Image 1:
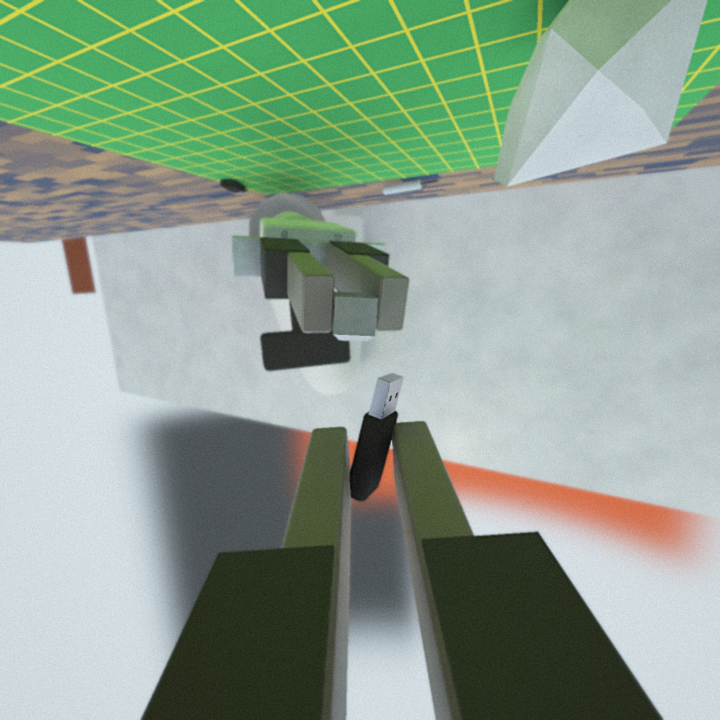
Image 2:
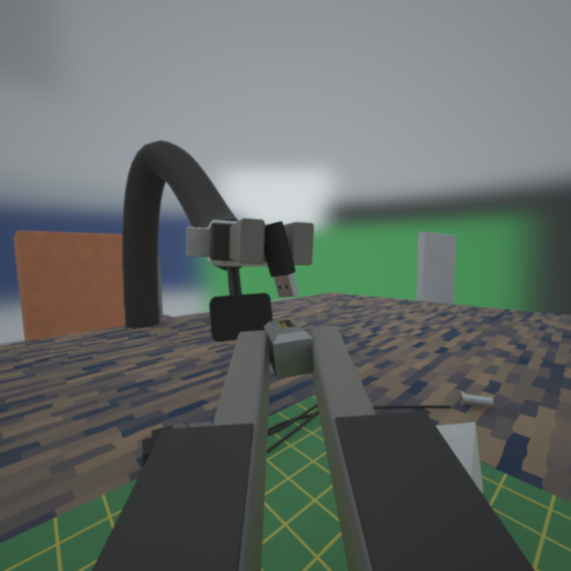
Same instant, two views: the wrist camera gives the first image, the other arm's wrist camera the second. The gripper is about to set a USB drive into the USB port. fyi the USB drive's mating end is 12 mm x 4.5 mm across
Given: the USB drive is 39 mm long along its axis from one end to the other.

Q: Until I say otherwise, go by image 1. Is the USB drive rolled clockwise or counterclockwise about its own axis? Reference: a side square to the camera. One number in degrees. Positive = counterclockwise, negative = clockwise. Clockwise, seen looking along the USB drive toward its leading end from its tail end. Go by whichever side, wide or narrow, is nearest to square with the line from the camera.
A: 18
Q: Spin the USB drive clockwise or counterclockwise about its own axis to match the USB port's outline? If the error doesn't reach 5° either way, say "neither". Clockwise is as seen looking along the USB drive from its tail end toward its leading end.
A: clockwise
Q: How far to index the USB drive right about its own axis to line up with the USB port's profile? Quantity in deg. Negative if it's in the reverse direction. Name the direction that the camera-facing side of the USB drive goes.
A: 32
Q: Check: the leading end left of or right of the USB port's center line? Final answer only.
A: right
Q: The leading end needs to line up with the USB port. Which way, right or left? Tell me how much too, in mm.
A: 13.6 mm left
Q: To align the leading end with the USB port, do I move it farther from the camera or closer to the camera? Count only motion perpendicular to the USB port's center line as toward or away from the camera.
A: farther
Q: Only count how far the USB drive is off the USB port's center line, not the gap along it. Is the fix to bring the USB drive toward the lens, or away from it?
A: Away from the lens, 32.2 mm.
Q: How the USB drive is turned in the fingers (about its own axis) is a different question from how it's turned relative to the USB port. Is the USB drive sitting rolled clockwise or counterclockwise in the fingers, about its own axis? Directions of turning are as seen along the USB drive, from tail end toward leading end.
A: counterclockwise
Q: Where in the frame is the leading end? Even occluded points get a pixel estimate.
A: [391, 377]
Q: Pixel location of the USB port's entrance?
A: [354, 337]
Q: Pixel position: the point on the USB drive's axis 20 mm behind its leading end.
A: [376, 436]
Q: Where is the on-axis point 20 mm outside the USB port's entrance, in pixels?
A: [351, 385]
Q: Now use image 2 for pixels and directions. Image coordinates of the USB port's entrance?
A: [286, 323]
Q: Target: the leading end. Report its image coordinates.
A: [288, 295]
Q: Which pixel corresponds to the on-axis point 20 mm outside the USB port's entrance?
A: [281, 276]
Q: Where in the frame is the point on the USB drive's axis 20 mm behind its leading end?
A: [279, 260]
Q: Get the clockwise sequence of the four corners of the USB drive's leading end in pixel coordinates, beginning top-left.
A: [278, 297], [284, 295], [299, 294], [293, 296]
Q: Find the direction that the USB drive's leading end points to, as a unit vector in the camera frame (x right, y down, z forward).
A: [0.26, 0.96, 0.15]
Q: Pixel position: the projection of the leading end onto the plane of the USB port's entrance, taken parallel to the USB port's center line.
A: [289, 306]
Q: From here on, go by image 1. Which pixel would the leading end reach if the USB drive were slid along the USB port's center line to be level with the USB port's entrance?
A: [392, 359]
